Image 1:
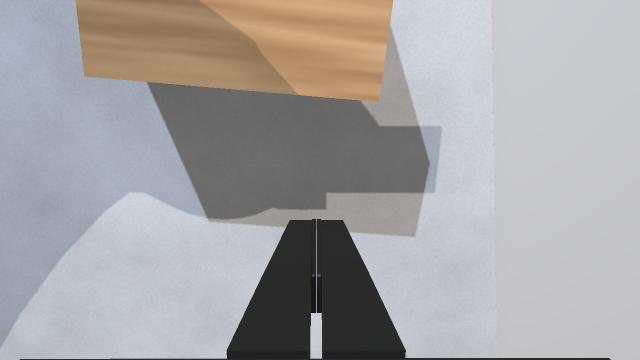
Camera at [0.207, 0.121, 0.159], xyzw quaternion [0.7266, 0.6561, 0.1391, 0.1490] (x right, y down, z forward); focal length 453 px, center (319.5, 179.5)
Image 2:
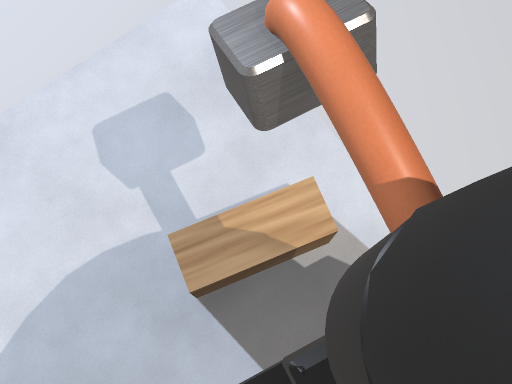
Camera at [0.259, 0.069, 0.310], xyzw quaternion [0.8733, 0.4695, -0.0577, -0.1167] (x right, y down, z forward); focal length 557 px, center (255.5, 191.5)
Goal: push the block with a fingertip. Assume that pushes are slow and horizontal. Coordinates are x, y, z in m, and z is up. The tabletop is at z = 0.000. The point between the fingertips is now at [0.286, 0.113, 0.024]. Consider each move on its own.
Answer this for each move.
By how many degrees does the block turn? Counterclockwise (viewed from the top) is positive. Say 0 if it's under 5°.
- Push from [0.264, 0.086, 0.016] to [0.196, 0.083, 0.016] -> -33
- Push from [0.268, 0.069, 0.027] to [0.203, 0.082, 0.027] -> -39
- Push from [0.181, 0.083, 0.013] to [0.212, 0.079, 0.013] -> 26
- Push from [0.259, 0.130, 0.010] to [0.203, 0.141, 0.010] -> 45
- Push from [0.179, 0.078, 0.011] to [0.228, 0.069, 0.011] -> 46
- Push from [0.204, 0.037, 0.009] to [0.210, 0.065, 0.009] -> 0
